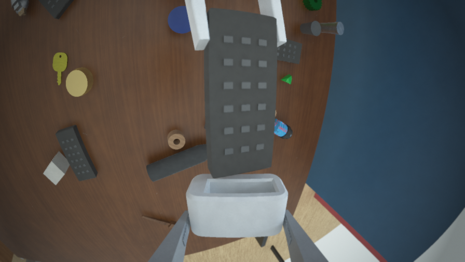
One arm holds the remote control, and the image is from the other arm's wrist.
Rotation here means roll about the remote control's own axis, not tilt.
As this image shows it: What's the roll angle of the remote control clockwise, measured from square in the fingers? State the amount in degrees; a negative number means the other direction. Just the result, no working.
+1
